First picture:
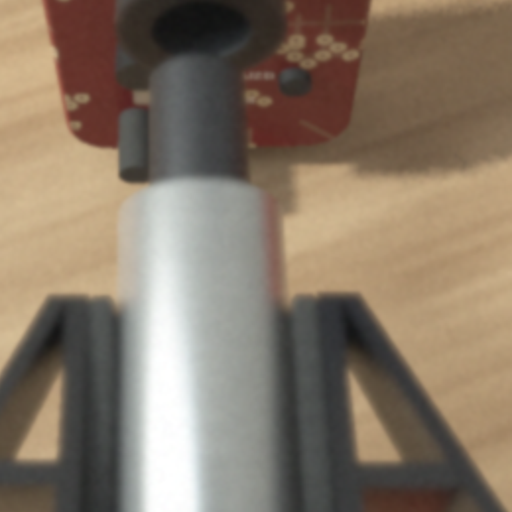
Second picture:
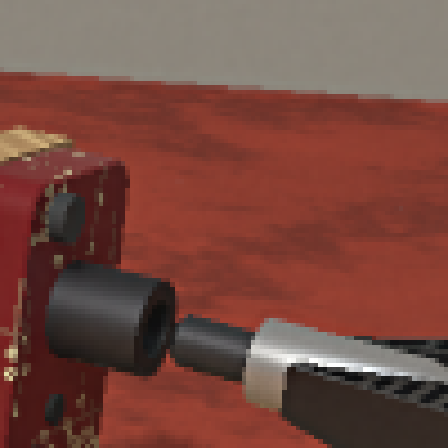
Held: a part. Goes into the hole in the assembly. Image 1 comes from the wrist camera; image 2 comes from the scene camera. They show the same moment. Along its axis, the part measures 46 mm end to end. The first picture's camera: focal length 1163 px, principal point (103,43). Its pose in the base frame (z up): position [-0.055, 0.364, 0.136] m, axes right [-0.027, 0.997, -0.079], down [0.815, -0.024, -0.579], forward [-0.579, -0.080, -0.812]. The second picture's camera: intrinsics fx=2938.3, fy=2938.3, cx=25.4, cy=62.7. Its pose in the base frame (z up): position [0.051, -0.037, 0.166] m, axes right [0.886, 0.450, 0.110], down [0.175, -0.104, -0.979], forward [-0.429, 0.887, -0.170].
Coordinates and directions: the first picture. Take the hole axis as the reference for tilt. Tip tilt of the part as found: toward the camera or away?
As found, the tip is tilted 2° toward the camera.
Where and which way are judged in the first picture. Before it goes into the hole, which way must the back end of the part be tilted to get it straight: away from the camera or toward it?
The back end must be tilted 2° toward the camera.
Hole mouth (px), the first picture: (201,30)
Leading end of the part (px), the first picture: (196,69)
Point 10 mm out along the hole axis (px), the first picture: (203,127)
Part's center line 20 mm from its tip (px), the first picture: (202,286)
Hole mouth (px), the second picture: (156,329)
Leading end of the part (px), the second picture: (177,338)
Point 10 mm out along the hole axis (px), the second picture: (216,343)
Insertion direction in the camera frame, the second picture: [-0.89, -0.17, 0.43]
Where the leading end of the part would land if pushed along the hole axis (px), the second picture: (154,333)
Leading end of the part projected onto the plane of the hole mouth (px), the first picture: (195,34)
